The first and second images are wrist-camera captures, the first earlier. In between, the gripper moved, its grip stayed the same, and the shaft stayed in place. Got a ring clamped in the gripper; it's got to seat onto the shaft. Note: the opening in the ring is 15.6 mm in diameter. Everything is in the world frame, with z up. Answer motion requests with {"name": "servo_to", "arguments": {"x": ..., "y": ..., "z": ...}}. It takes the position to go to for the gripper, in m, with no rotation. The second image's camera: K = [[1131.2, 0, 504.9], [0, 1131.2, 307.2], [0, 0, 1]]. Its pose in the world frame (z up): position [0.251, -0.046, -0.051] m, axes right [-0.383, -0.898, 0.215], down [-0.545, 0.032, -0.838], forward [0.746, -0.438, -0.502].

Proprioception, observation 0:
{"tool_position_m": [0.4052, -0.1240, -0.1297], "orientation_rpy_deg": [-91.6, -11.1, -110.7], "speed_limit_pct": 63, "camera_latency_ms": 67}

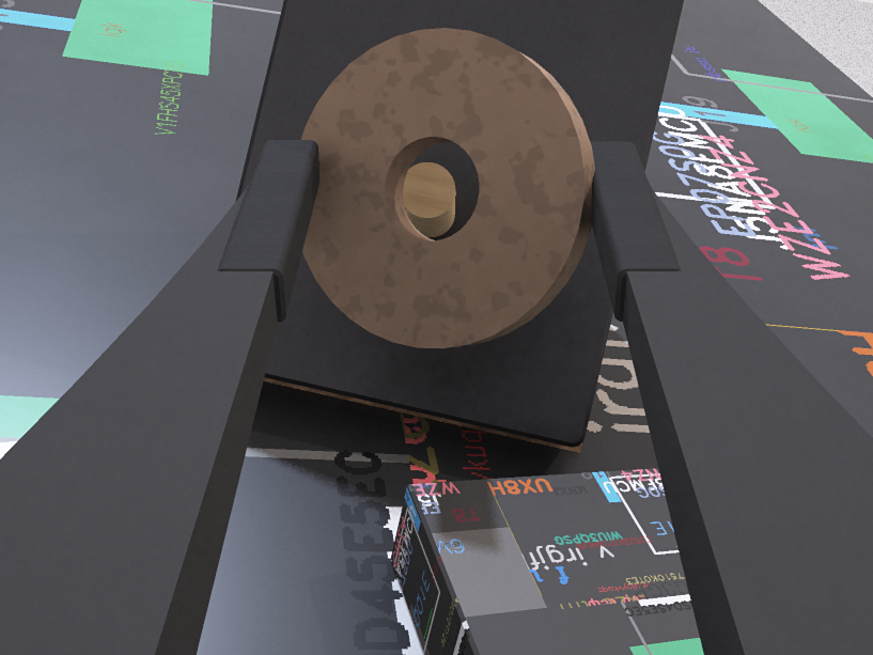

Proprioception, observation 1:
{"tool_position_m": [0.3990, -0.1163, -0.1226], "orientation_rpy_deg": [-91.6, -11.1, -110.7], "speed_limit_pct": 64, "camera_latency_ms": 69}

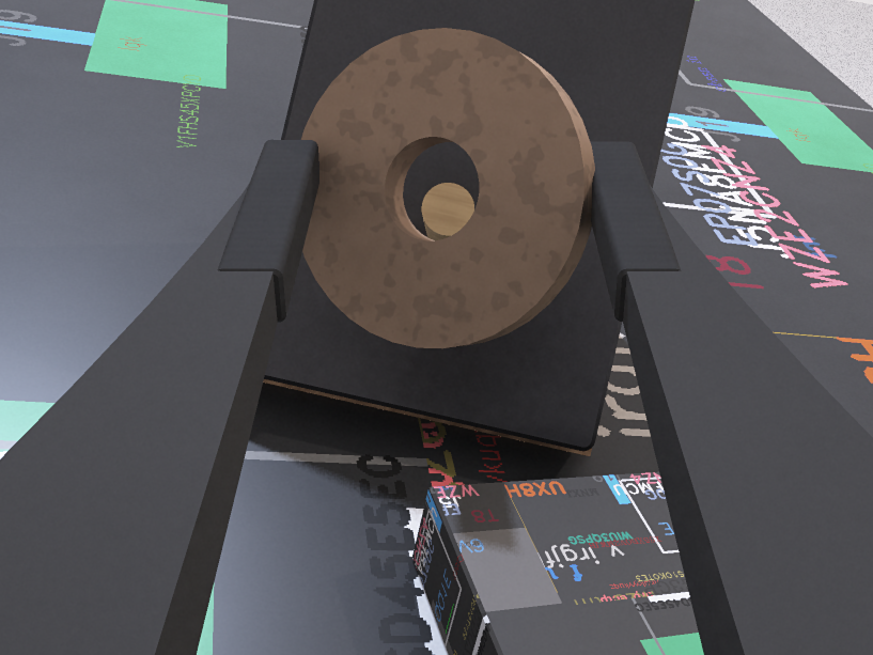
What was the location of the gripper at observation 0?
[0.4052, -0.1240, -0.1297]
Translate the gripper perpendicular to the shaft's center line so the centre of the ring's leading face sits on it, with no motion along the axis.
{"name": "servo_to", "arguments": {"x": 0.3999, "y": -0.1162, "z": -0.1214}}
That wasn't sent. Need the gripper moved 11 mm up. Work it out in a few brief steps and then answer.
Now at [0.3990, -0.1163, -0.1226]
Move by [0.0000, 0.0000, 0.0110]
x: 0.3990 + 0.0000 = 0.3990
y: -0.1163 + 0.0000 = -0.1163
z: -0.1226 + 0.0110 = -0.1116
Answer: {"name": "servo_to", "arguments": {"x": 0.3990, "y": -0.1163, "z": -0.1116}}
